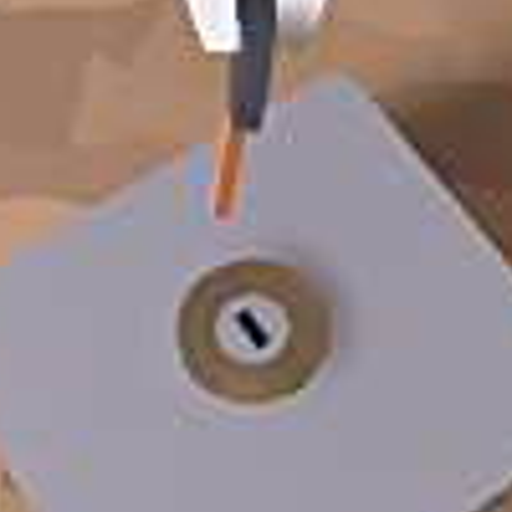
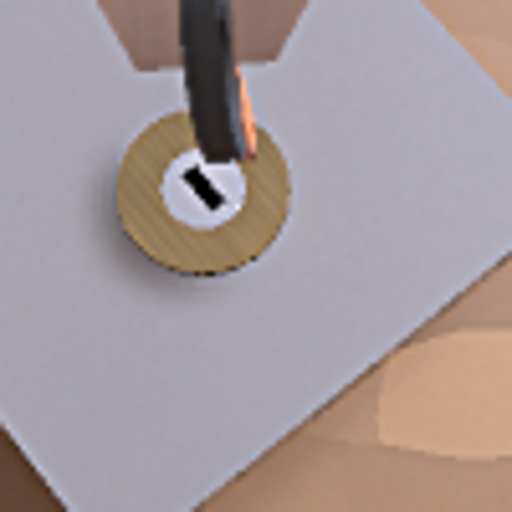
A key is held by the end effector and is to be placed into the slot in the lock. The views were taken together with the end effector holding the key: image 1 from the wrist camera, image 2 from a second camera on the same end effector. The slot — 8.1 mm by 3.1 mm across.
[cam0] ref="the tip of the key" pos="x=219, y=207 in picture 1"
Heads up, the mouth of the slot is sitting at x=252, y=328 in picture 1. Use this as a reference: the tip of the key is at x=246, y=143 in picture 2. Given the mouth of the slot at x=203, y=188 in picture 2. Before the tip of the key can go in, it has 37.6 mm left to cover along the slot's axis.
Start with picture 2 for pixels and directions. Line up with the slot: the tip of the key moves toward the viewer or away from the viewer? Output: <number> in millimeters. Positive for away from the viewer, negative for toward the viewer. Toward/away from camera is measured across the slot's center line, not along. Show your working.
Picture 2: tip at x=246, y=143, slot at x=203, y=188
Picture 1: tip at x=219, y=207, slot at x=252, y=328
Let g be the gap along the axis, d the offset away from picture 2's camera, and s the offset to the right in picture 2
s ≈ 5.9 mm
In picture 2 it looks 5.8 mm out along the axis: 0.31 g + 0.95 d - 0.05 s = 5.8
In picture 1 it looks 19.2 mm out along the axis: 0.34 g - 0.93 d + 0.11 s = 19.2
Solving: g = 38.1 mm, d = -6.0 mm
Final answer: +6.0
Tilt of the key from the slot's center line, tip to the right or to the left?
Right
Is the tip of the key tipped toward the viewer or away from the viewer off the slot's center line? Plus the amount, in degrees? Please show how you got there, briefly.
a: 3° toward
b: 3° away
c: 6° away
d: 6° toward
If it were straight, the key would be seen about 20° from end-on
It's seen about 14° from end-on
Its top leans 20 - 14 = 6° toward the viewer, so its tip points away from the viewer
Final answer: c
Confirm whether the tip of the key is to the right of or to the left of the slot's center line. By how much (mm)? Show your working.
Tip at x=246, y=143, slot at x=203, y=188
Gap along the axis ≈ 37.6 mm
Pushed straight in, it lands at x=238, y=224
Its miss has a component of 36.4 px to the right
Scale that way ≈ 6.2 px/mm
Offset = 36.4 / 6.2 = 5.9 mm
Final answer: Right, 5.9 mm
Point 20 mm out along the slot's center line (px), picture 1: x=252, y=288
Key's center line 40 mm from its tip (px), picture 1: x=250, y=44
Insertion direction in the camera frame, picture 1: [0.00, 0.52, 0.85]
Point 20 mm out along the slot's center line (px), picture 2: x=203, y=145
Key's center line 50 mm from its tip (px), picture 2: x=199, y=12
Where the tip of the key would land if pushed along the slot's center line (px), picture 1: x=225, y=295
